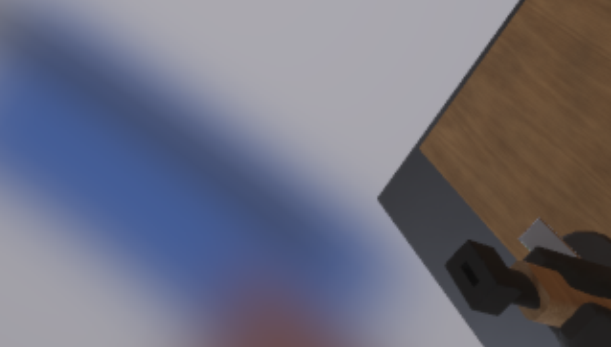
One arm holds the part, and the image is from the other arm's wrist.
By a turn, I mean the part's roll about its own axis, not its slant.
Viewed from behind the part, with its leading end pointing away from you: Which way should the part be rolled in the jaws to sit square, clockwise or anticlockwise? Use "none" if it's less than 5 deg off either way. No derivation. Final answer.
clockwise

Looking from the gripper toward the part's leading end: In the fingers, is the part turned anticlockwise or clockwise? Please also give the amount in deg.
anticlockwise, 7 deg
